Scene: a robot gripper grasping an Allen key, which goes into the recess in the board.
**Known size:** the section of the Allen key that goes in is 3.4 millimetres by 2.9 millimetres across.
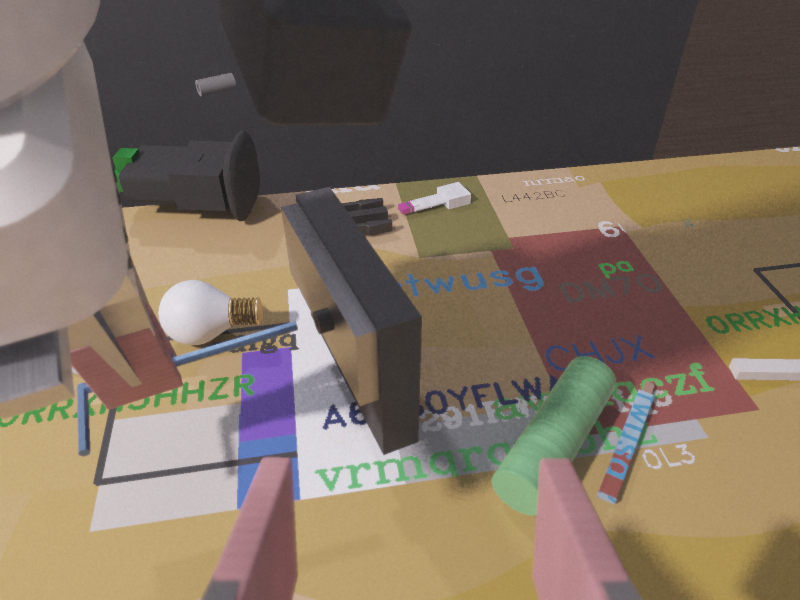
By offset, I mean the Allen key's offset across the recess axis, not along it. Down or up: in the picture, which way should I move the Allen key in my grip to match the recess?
down
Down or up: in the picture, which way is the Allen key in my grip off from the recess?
up
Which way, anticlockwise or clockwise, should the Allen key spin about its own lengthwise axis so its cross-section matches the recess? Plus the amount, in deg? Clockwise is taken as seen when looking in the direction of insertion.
Can't tell exactly from this view: somewhere between 3.0° clockwise and 43.0° anticlockwise. I'd look again from closer, or from another side.
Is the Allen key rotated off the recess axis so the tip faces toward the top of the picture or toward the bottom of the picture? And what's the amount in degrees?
0.0°
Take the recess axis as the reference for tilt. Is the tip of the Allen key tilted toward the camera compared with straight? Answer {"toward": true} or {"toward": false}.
{"toward": true}
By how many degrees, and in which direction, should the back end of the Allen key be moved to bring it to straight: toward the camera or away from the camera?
5.1°, toward the camera
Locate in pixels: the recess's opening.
(316,323)
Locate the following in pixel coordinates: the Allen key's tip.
(297,325)
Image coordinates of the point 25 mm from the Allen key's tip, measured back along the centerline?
(222,348)
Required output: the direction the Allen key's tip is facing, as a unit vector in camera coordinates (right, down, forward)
[0.93, -0.28, 0.23]
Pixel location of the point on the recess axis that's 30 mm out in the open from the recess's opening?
(227,349)
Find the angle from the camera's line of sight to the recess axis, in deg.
79.7
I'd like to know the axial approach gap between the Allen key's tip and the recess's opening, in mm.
6.6
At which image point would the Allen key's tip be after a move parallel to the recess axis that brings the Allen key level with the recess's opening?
(315,319)
